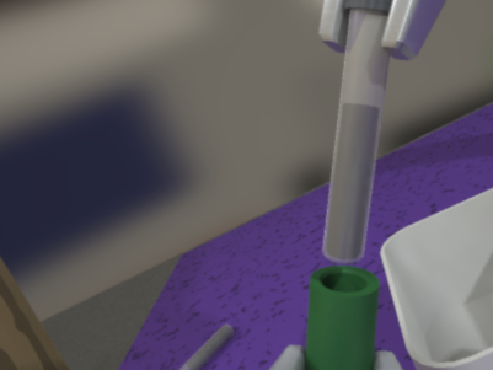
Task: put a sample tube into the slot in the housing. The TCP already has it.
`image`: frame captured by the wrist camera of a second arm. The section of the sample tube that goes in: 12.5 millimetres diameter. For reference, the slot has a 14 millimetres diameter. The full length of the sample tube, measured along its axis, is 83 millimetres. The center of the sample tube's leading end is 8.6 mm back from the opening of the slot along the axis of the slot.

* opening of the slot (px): (344, 280)
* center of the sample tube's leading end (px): (342, 255)
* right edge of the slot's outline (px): (367, 281)
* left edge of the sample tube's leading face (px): (324, 253)
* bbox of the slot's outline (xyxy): [322, 270, 367, 290]
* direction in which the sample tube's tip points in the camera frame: [-0.12, 0.98, 0.16]
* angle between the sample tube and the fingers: 20°
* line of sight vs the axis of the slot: 65°
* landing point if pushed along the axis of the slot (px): (341, 282)
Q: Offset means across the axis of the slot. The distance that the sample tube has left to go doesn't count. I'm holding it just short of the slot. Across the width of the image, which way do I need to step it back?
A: To the right.
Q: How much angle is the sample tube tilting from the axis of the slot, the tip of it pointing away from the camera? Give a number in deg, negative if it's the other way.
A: 2
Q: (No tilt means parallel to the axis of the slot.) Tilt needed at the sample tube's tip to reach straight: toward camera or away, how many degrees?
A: Toward, 2°
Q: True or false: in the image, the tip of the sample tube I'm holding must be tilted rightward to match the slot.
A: True
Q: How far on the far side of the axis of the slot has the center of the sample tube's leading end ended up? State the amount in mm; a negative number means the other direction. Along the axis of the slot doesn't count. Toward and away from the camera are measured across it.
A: -2
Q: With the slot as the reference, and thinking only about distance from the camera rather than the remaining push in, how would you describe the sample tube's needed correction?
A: Further from the camera
